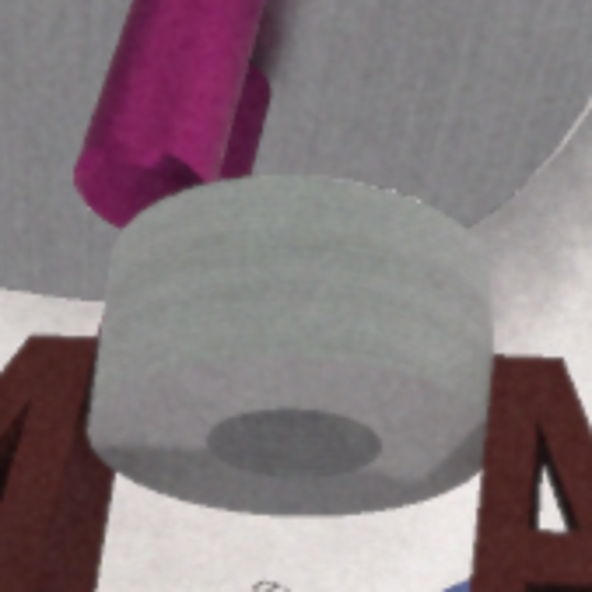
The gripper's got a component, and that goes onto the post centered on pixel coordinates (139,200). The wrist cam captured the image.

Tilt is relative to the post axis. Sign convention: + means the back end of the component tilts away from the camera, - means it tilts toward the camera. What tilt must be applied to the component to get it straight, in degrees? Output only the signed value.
-6

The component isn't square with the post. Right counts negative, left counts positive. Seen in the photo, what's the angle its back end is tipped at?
-8°

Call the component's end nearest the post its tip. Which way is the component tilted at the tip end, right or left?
Left

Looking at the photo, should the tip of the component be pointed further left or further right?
It should be pointed further right.

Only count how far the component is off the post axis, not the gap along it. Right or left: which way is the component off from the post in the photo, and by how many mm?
Right, 11.0 mm

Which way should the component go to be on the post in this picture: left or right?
left

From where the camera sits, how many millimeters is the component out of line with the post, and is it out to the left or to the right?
11.0 mm, to the right
